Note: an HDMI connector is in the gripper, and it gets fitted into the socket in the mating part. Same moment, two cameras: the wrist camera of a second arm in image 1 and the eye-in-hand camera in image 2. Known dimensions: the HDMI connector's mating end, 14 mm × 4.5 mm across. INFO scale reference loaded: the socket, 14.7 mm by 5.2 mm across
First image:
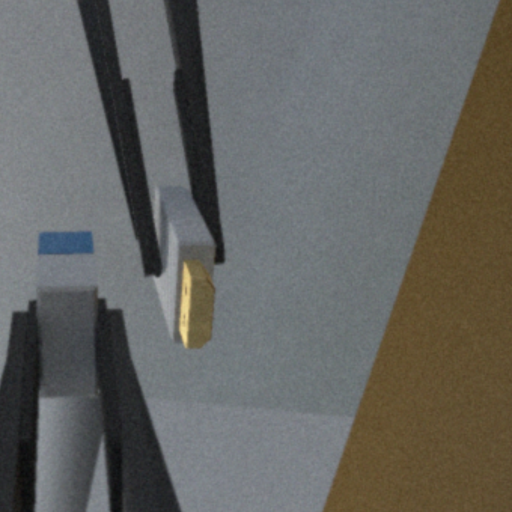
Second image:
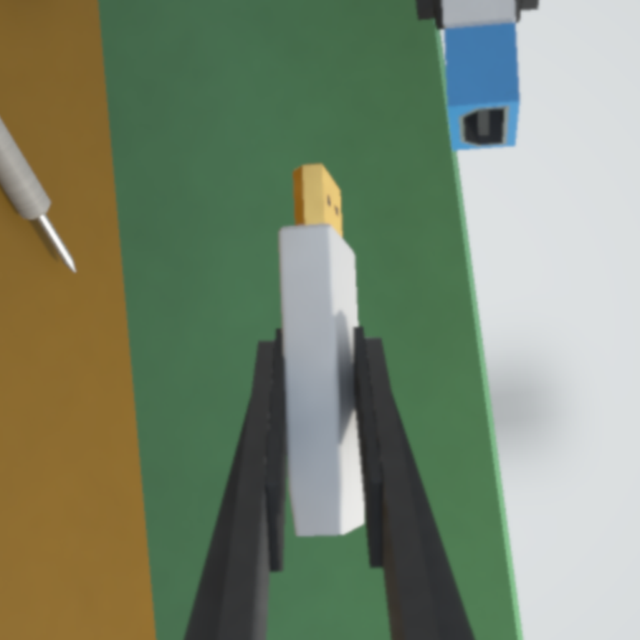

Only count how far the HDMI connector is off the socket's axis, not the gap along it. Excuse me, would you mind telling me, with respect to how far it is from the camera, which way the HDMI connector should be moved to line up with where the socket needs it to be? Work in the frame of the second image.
Nearer the camera
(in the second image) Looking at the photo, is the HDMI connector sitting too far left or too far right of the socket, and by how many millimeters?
Too far left, 23.1 mm
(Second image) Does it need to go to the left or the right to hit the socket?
right
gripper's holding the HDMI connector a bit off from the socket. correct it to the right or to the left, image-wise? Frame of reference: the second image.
to the right
